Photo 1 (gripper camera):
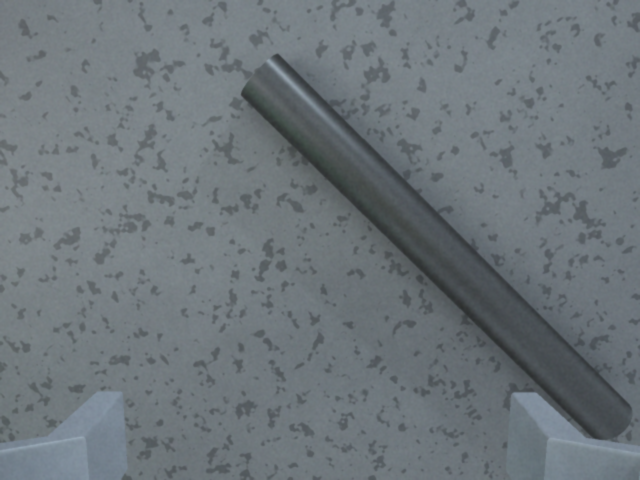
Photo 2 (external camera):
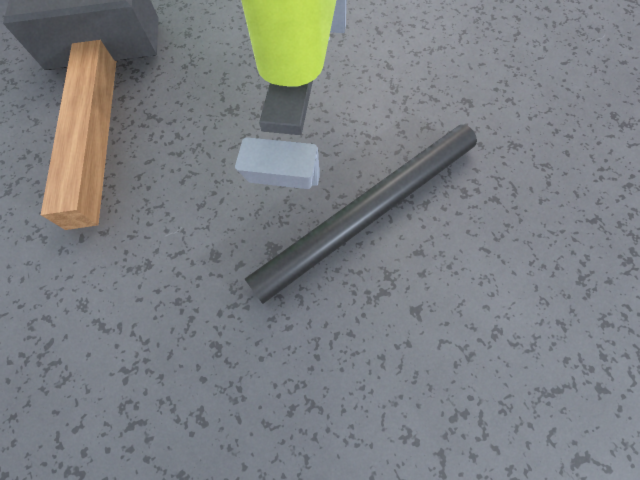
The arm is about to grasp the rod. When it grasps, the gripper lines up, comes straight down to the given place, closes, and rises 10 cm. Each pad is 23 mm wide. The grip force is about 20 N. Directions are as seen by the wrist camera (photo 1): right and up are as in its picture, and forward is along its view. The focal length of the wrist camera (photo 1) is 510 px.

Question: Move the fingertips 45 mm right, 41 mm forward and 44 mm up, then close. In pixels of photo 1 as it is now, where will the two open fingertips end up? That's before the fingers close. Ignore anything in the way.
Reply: (297, 262) and (593, 263)

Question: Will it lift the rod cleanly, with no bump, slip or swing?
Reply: Yes.
